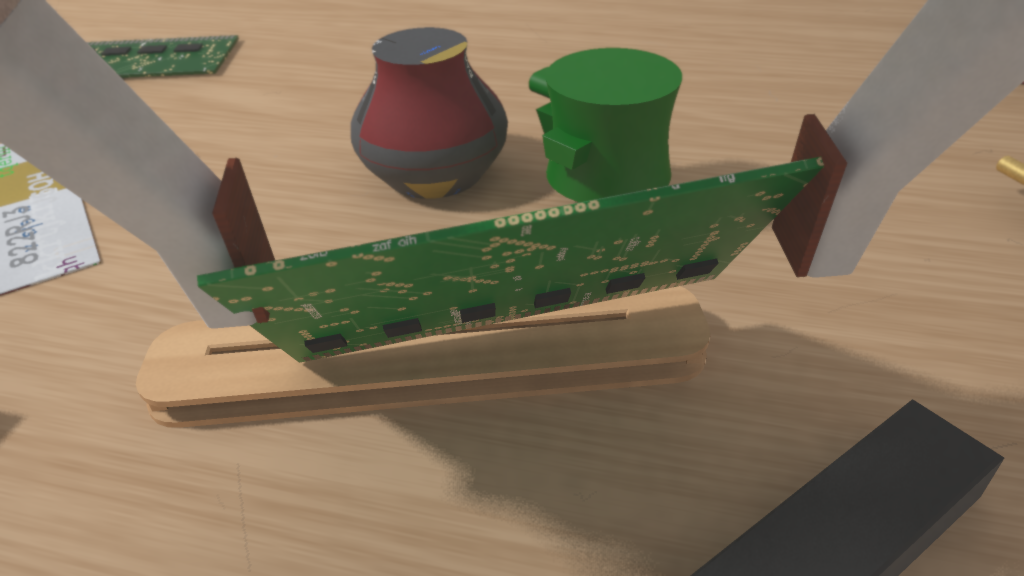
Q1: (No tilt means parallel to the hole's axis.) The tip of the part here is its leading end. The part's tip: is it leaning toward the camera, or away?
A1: away

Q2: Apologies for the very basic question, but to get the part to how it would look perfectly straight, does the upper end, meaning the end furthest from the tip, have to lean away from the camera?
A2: Yes

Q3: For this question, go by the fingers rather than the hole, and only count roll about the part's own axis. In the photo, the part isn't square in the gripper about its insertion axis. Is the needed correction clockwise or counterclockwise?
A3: Clockwise

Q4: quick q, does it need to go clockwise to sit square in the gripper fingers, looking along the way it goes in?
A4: yes

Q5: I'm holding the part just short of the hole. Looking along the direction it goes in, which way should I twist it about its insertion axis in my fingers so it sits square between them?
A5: Clockwise

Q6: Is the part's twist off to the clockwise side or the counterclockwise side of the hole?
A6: counterclockwise

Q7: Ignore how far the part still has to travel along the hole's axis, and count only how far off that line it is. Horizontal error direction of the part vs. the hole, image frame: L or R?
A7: R

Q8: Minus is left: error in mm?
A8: 19 mm
